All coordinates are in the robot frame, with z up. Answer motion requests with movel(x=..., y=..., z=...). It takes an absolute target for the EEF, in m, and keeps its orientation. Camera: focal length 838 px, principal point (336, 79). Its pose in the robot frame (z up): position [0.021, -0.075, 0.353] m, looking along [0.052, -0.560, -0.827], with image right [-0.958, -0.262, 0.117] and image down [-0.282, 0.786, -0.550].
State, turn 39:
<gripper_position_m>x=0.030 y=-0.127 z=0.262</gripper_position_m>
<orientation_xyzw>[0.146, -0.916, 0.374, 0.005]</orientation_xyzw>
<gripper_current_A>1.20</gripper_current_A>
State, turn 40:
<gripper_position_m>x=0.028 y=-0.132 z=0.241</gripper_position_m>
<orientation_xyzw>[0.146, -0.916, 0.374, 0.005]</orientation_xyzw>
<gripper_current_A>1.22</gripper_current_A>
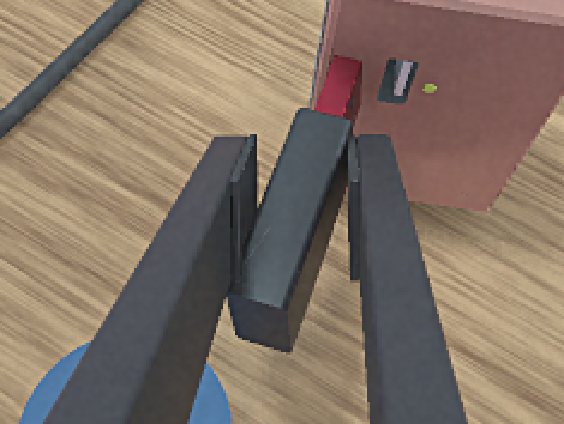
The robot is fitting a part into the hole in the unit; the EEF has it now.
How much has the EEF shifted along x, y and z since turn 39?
x=-0.002 y=-0.005 z=-0.021
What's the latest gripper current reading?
1.22 A
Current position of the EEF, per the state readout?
x=0.028 y=-0.132 z=0.241
